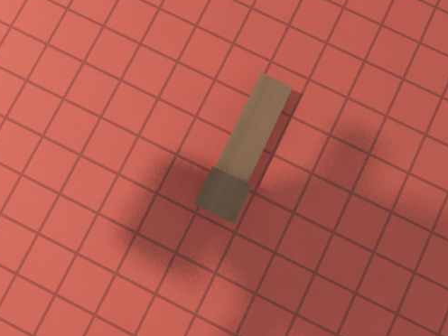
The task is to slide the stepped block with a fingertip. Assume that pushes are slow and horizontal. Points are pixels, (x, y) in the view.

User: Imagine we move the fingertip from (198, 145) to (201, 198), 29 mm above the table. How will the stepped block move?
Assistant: It slides, and turns counterclockwise by about 10° (seen from above).
